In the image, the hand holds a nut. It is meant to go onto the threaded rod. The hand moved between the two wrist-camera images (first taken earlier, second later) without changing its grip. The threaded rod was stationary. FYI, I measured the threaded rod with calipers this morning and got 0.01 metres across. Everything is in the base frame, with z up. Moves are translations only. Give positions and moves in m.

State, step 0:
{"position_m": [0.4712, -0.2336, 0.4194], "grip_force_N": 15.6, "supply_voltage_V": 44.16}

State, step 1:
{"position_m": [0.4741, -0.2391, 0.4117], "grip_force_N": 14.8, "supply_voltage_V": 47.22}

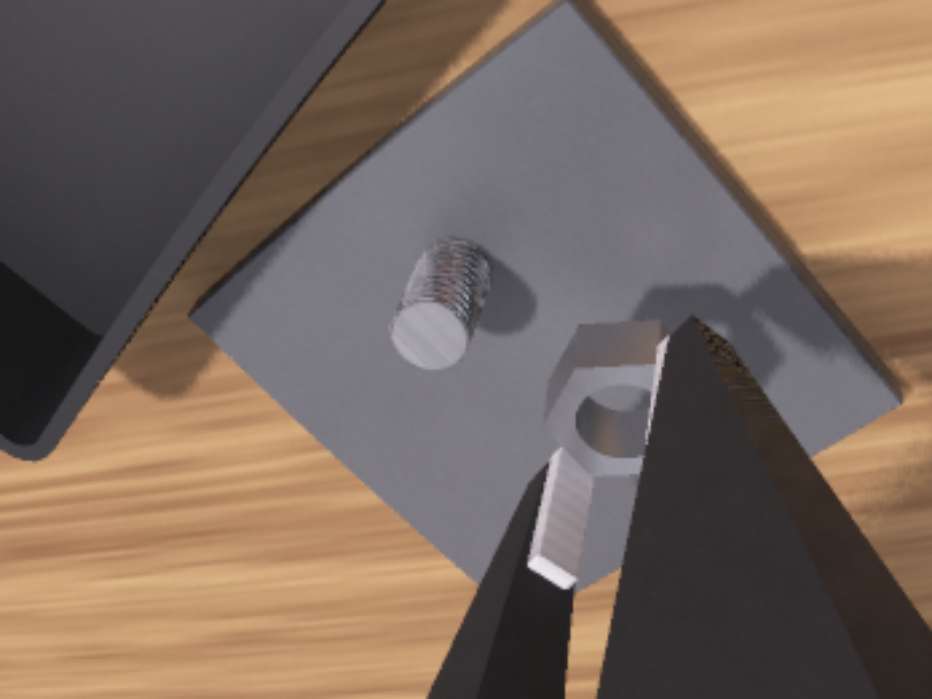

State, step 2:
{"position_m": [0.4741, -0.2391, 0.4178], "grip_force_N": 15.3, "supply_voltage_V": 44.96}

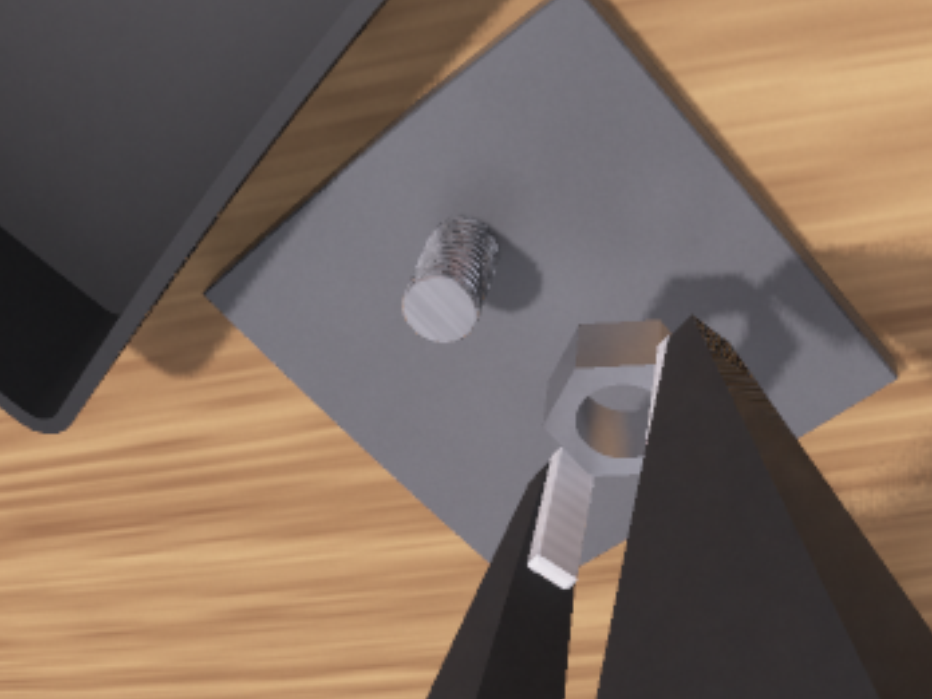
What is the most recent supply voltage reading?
44.96 V
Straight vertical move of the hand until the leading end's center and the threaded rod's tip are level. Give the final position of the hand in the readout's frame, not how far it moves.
[0.4741, -0.2391, 0.4106]
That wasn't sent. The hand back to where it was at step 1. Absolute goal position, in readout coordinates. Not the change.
[0.4741, -0.2391, 0.4117]
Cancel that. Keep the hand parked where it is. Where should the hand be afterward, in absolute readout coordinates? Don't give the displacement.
[0.4741, -0.2391, 0.4178]
